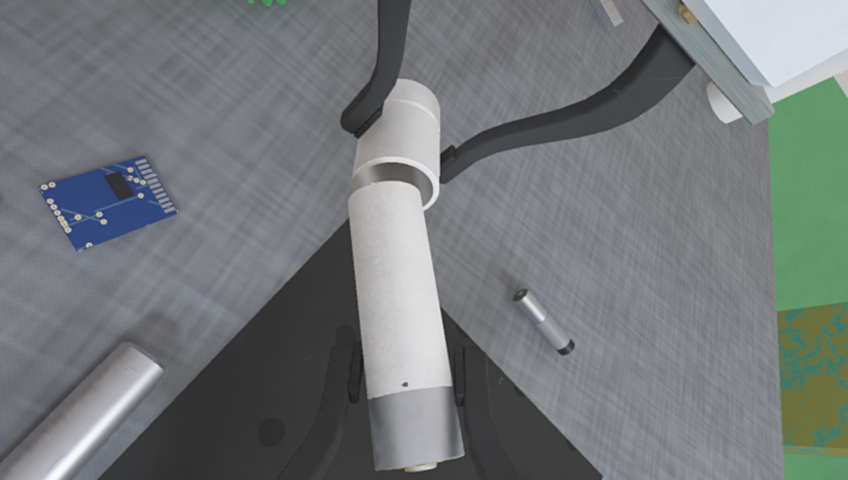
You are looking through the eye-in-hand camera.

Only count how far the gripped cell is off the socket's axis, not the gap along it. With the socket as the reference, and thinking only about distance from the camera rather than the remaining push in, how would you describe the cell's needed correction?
Further from the camera
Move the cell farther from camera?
Yes
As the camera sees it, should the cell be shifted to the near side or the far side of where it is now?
the far side
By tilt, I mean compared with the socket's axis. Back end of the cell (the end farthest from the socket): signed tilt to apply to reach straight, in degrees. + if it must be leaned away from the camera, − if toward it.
-11.8°
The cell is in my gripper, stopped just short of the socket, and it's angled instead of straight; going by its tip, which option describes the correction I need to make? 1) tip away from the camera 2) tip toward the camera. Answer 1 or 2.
1
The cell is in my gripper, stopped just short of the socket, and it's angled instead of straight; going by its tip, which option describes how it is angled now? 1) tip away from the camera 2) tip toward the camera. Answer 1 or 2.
2
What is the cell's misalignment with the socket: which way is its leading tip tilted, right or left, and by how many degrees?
Left, 11.8 degrees
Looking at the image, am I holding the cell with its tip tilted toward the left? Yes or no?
Yes
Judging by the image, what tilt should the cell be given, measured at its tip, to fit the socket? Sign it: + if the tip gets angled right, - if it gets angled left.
11.8°
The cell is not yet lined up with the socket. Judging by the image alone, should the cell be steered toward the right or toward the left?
Toward the right
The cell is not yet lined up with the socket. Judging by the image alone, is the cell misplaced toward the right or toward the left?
Toward the left
